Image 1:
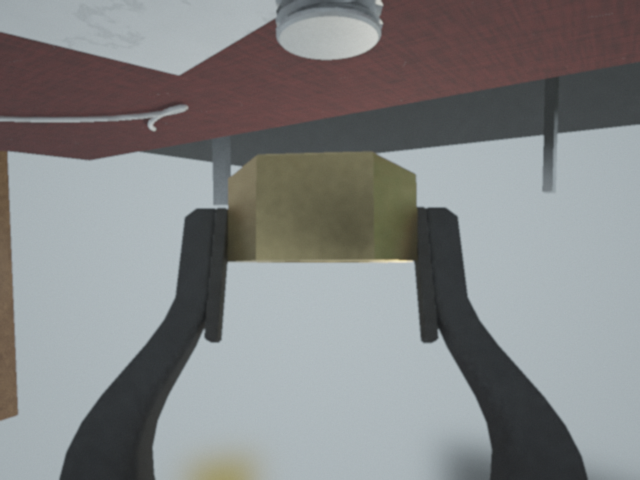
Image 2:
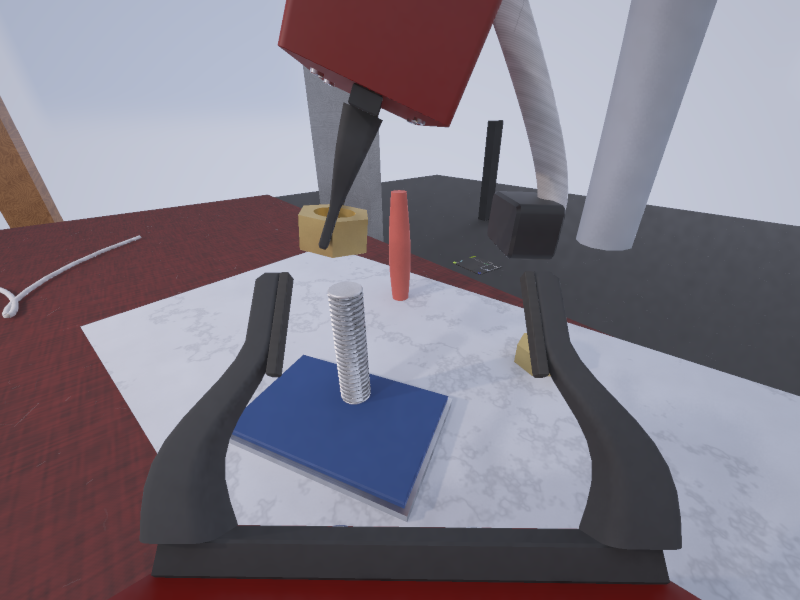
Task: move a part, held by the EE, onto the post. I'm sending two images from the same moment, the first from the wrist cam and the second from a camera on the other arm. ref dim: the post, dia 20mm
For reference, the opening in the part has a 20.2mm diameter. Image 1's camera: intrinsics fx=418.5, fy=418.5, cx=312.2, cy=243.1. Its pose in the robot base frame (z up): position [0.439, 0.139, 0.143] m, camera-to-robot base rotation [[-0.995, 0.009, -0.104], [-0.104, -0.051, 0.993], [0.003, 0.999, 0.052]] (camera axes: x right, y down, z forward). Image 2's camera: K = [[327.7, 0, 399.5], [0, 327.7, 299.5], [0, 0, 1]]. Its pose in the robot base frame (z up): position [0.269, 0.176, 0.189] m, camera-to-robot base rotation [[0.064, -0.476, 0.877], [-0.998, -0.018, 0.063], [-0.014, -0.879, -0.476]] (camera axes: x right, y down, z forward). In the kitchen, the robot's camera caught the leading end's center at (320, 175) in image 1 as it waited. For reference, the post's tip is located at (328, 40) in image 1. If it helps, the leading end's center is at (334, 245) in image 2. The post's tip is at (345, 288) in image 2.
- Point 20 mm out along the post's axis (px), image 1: (328, 149)
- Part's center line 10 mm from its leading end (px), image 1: (320, 225)
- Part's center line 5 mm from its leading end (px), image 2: (334, 235)
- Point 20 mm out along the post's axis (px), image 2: (341, 254)
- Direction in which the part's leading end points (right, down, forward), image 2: [-0.10, 0.88, 0.47]
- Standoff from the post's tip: 24.4 mm
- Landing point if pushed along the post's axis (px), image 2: (339, 287)
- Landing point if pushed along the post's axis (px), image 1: (320, 47)

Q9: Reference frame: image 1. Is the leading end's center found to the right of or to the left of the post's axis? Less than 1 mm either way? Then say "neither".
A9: Left

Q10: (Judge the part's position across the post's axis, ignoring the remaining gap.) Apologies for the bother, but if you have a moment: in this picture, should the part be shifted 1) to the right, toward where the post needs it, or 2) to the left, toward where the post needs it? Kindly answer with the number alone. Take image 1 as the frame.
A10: 1

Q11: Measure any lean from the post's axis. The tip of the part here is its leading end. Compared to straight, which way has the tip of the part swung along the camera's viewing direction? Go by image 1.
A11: Away from the camera

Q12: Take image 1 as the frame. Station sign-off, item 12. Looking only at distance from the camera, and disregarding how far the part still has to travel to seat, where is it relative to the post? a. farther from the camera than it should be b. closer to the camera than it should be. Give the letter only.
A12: a

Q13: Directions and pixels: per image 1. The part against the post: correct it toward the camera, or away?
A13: toward the camera

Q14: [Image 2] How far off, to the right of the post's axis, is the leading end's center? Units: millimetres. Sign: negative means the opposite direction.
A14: -3.0

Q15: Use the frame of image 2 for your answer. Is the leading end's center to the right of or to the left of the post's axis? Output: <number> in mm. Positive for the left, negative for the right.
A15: 3.0
